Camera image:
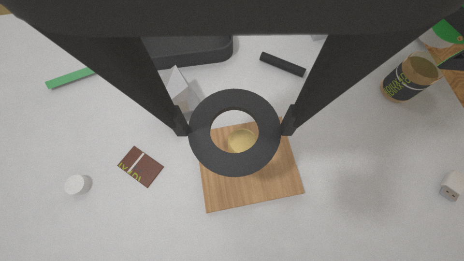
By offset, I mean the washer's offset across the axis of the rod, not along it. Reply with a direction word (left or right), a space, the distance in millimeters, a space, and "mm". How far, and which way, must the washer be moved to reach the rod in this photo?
right 6.8 mm
